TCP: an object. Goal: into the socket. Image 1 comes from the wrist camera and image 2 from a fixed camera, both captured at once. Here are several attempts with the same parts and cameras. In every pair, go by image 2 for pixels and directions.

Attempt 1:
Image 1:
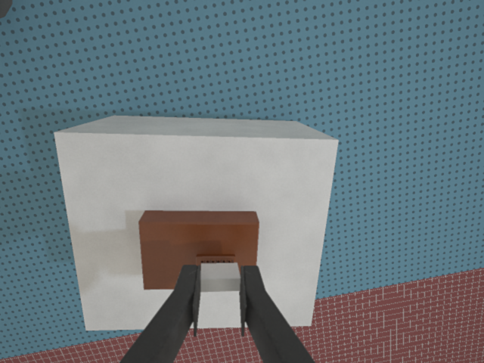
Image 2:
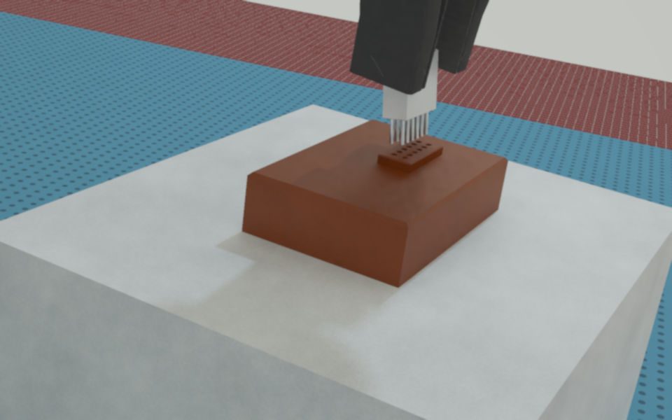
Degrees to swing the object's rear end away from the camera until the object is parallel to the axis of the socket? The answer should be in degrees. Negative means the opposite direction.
-4.9

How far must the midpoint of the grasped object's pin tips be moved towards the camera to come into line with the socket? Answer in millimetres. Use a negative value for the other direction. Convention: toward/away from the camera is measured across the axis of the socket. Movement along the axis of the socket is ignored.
2.7

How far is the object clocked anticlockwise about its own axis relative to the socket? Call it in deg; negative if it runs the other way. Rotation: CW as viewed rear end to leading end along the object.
0.0

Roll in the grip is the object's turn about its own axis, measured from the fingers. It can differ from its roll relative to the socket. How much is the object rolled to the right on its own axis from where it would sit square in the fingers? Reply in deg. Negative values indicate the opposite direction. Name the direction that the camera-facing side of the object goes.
0.4

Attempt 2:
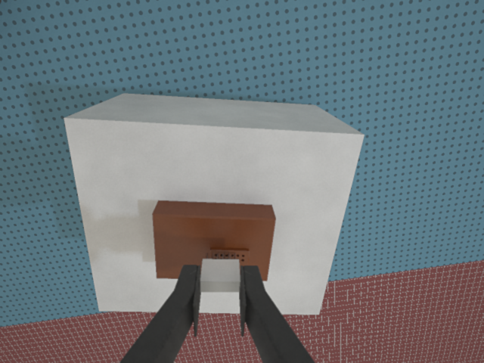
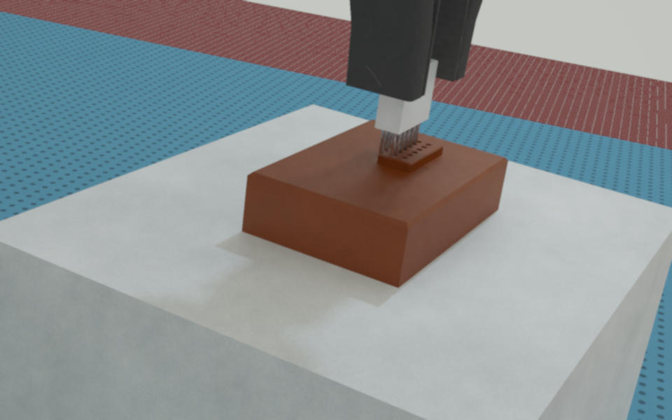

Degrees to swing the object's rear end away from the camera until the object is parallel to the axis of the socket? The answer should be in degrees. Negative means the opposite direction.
0.0

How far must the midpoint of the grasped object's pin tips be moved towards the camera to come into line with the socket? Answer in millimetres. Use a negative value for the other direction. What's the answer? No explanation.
-4.3

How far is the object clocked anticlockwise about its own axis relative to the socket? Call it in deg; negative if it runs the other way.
1.3

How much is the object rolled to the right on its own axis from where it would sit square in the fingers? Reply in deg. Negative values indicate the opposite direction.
0.0

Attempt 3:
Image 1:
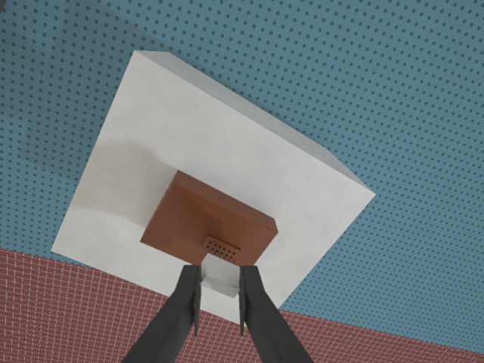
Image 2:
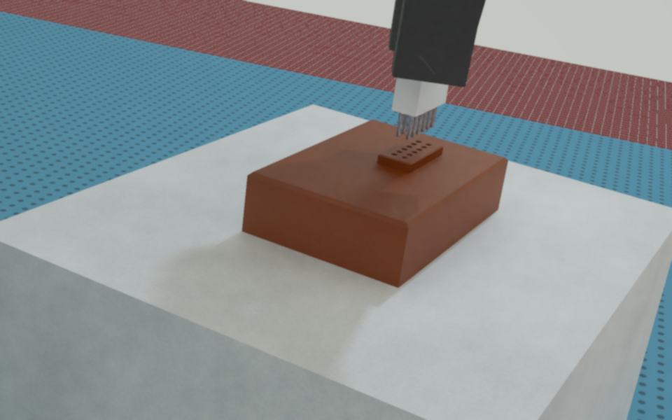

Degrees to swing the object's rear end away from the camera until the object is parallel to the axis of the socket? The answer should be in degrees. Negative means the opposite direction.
0.0

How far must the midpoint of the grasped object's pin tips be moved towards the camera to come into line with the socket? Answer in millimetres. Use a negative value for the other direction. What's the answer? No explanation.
0.0

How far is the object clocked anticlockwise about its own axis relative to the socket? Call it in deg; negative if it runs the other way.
0.0

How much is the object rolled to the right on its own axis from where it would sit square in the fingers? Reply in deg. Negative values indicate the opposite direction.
-28.3
